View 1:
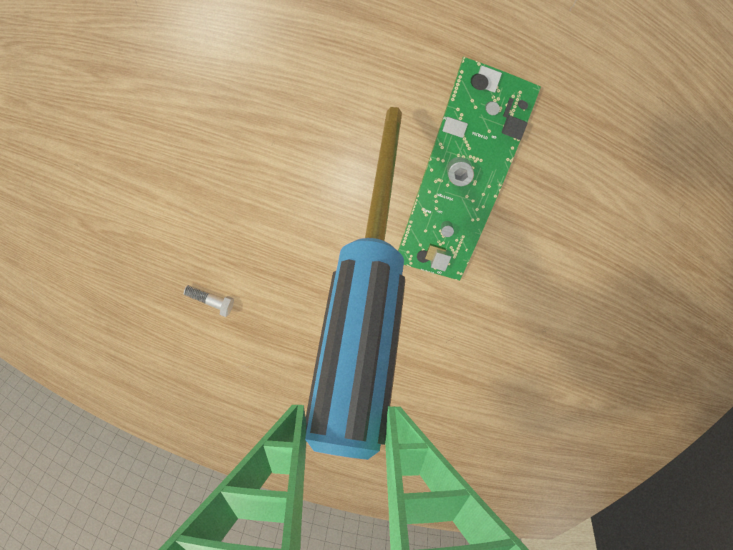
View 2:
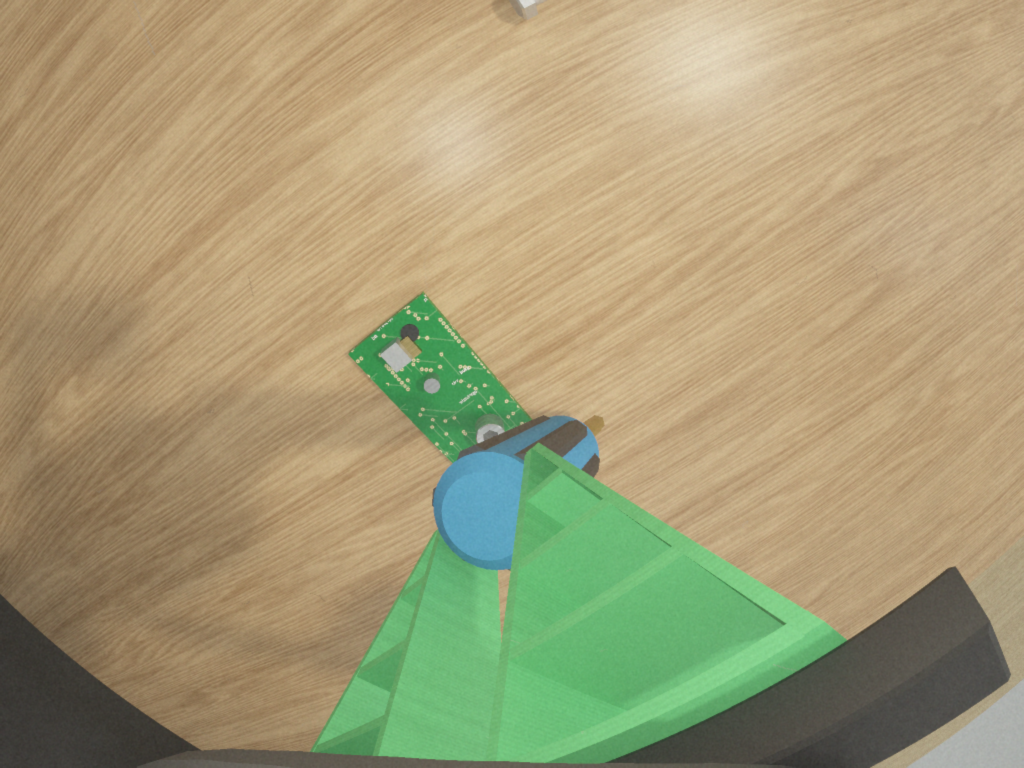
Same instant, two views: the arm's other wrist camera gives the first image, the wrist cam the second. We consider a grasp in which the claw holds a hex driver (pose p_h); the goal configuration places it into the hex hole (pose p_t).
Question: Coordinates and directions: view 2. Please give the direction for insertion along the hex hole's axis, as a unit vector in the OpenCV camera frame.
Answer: [-0.10, -0.42, 0.90]
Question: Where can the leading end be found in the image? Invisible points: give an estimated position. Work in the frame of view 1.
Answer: (394, 111)
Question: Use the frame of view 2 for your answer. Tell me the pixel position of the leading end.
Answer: (596, 422)
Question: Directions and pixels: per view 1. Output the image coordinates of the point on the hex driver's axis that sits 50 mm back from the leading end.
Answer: (381, 198)
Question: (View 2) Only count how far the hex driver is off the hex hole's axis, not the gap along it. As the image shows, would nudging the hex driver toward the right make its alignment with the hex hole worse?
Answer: Yes
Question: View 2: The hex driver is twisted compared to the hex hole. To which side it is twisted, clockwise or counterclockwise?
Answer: Counterclockwise
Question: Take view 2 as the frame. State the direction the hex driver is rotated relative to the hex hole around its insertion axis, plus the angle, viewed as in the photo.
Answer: counterclockwise, 12°
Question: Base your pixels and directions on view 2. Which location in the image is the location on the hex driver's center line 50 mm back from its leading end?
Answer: (576, 440)
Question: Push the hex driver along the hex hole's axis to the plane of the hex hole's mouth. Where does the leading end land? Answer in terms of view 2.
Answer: (594, 417)
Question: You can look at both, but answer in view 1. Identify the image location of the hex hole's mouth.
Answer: (461, 174)
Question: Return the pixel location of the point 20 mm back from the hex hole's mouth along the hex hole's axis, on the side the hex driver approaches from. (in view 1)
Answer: (466, 188)
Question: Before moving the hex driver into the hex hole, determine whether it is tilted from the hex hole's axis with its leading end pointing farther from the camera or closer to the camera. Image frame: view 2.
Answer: Farther
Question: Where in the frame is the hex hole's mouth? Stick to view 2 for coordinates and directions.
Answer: (490, 437)
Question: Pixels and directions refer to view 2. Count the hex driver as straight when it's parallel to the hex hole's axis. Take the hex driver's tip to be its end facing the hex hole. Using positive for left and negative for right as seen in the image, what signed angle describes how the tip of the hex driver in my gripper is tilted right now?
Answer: -15°
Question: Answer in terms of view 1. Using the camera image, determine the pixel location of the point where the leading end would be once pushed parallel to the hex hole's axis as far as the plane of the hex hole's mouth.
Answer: (394, 110)
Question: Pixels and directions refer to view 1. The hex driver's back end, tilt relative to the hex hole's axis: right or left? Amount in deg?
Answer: Left, 3°
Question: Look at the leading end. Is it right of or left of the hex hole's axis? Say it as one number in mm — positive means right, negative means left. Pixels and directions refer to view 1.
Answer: -33
